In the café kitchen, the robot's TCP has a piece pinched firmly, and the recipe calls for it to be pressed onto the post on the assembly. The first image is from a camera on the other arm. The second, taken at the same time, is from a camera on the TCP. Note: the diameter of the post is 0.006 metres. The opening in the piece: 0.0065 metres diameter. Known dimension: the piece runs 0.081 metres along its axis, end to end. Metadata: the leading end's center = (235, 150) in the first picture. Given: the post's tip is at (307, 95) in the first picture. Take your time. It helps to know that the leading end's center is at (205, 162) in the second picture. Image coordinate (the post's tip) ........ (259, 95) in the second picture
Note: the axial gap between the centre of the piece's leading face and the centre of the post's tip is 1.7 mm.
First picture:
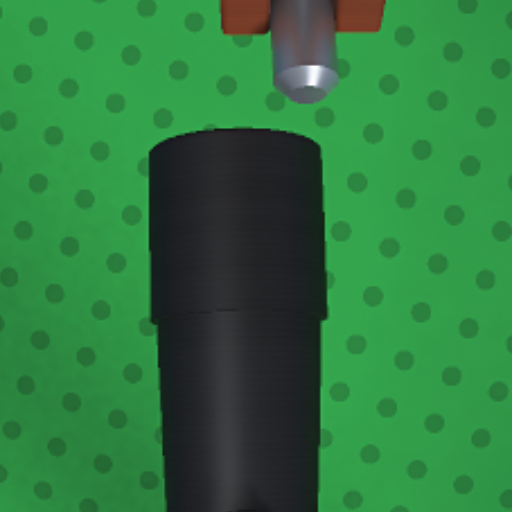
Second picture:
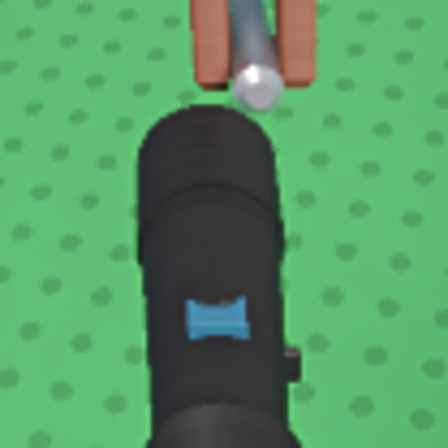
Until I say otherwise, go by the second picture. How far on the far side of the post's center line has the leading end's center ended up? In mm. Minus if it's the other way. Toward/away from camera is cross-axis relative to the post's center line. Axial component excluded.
6.8

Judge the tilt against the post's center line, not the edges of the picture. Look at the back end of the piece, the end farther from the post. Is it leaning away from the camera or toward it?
Away
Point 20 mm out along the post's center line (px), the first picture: (320, 308)
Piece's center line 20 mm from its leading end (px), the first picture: (239, 363)
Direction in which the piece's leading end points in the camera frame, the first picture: [-0.01, -0.97, 0.22]
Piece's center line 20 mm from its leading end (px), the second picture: (211, 270)
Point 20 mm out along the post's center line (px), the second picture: (271, 161)
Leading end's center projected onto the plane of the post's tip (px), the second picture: (205, 157)
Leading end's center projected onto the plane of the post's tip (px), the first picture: (234, 135)

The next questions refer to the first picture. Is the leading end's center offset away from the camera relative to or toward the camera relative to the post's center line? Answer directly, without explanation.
Away

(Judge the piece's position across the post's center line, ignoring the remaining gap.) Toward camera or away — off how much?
7.1 mm away from the camera.

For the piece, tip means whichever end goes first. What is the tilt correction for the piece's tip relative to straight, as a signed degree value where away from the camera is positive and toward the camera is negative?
+12°

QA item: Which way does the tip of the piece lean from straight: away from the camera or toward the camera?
The tip leans 12° toward the camera.

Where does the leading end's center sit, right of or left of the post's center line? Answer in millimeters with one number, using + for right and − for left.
-6.9

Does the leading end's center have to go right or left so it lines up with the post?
Right
